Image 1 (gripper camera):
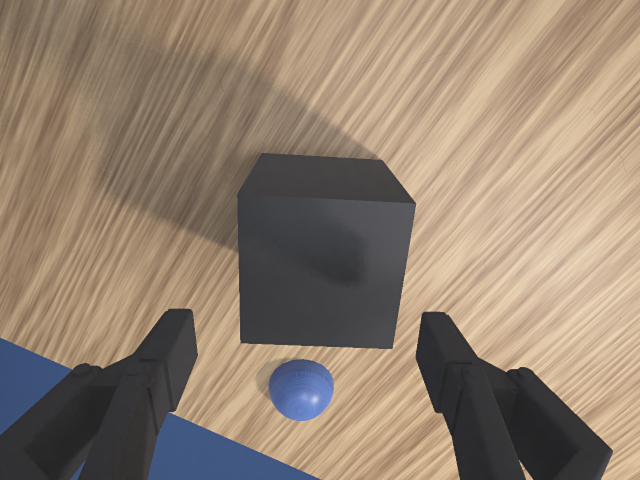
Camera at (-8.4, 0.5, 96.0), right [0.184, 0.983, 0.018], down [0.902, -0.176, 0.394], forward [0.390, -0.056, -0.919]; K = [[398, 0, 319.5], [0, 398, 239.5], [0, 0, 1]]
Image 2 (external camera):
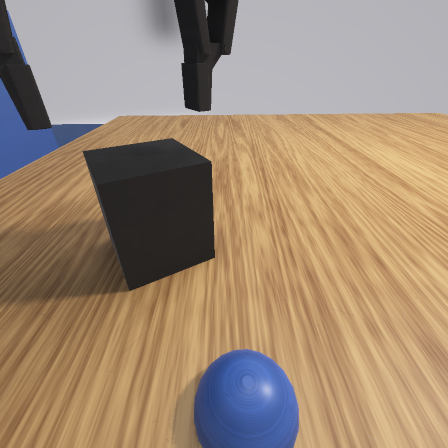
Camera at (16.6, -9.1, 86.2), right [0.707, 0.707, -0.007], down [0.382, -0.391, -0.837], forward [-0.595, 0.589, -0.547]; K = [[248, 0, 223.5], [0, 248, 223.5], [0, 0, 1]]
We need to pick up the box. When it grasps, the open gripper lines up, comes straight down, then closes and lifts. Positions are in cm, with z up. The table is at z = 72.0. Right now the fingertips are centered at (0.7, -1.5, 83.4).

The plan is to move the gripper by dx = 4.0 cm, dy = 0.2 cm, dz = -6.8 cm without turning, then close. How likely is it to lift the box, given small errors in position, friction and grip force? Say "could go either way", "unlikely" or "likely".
unlikely
